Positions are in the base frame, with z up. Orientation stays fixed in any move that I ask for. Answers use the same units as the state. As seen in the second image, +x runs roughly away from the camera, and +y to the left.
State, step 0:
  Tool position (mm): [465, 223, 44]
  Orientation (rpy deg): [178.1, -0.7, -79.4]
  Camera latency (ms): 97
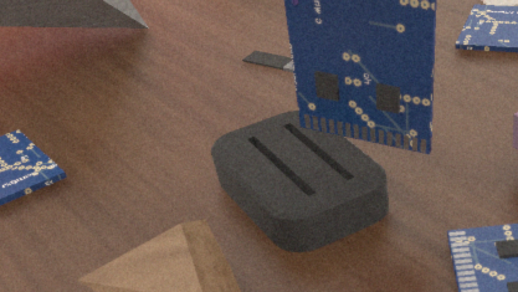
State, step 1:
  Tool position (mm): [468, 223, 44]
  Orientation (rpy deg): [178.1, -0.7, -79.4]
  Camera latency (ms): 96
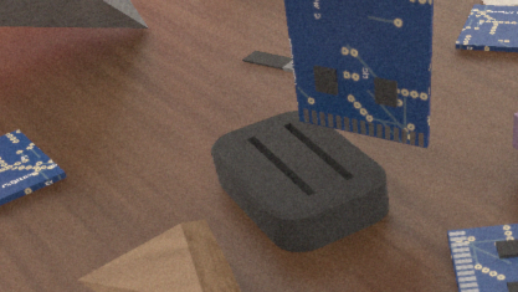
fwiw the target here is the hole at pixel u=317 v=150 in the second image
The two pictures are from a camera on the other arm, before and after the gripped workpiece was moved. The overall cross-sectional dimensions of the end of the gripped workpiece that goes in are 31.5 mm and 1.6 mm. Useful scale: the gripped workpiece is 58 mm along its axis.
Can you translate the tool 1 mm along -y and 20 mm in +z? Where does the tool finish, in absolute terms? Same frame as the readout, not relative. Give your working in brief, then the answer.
Now at [468, 223, 44]
Move by [0, -1, 20]
x: 468 + 0 = 468
y: 223 - 1 = 222
z: 44 + 20 = 64
=> [468, 222, 64]

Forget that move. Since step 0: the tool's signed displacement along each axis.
[3, 0, 0]
